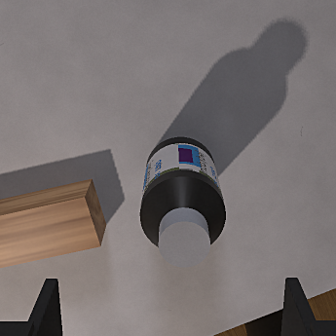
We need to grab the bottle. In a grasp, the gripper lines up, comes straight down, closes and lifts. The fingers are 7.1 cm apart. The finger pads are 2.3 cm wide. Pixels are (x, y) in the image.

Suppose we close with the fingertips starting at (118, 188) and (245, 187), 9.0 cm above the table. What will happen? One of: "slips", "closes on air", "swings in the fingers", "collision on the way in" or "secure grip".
slips
